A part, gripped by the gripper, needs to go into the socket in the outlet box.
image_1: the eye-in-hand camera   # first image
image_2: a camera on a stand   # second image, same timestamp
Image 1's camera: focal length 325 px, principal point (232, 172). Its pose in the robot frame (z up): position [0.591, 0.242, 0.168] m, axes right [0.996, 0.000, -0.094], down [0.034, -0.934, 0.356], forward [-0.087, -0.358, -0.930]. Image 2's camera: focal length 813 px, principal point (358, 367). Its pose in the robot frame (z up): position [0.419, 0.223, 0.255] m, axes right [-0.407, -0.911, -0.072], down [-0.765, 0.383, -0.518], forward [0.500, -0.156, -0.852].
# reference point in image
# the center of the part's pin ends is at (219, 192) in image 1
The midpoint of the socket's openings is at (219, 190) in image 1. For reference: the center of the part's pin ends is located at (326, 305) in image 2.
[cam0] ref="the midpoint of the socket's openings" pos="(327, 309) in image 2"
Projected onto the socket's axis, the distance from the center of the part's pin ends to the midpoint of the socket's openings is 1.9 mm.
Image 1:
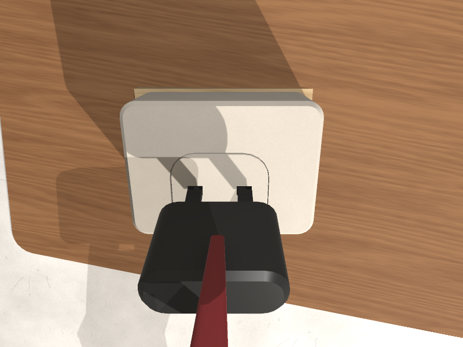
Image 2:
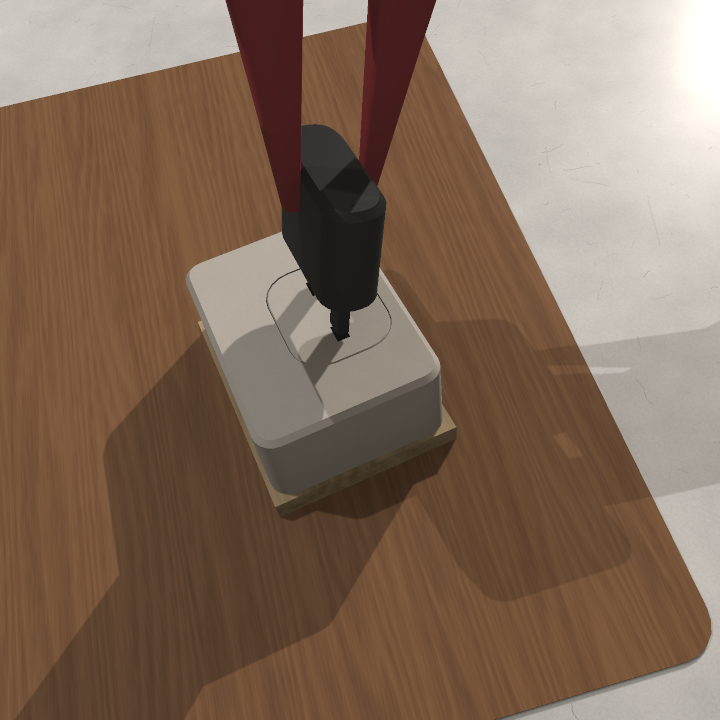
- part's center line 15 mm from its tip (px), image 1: (218, 213)
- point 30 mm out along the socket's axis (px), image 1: (216, 224)
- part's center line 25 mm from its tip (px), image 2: (328, 247)
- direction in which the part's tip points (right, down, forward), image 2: [-0.06, 0.65, 0.76]
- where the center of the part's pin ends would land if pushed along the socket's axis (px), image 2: (327, 308)
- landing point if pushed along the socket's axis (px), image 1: (220, 190)

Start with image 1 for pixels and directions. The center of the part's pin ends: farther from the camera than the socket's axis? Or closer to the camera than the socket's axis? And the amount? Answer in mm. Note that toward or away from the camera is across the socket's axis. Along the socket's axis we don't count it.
0 mm

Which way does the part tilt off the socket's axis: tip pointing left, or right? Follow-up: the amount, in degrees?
1° left

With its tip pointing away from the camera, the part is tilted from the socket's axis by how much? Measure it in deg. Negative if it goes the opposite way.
-10

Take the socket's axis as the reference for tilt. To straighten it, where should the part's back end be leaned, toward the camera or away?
It should be leaned toward the camera.

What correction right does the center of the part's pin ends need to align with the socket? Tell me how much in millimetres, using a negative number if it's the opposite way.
0

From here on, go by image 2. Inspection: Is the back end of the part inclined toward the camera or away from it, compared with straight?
The back end is inclined 2° away from the camera.
